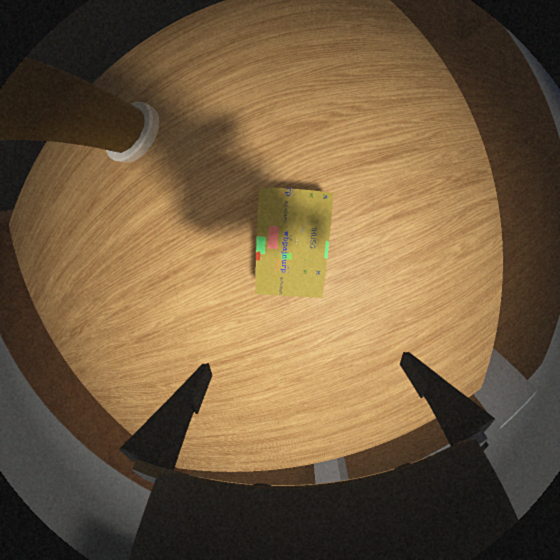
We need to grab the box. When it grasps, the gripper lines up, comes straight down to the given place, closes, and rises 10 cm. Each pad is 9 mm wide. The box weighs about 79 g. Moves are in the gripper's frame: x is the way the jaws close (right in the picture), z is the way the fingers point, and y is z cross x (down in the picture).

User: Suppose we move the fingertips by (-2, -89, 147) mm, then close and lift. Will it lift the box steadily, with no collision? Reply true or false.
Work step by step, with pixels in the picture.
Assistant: Open fingertips: (242, 200) and (338, 197)
Their height above the table: 22 mm
Way in: clear.
The fingers overlap it by 17 mm from their tips.
Width at the pads: 73 mm
Once gripped, the pads press on it head-on.
Weight: about 79 g
Center of mass: (292, 241), 50 mm horizontally from the middle of where it's gripped
The pads can hold that.
Answer: true

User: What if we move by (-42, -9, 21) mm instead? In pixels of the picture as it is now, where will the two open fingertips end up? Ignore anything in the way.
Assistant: (159, 331) and (321, 331)

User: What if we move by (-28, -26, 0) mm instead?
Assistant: (151, 325) and (360, 322)

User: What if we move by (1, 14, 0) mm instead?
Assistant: (219, 387) and (396, 376)

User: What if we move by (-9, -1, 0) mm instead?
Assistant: (195, 366) and (387, 358)
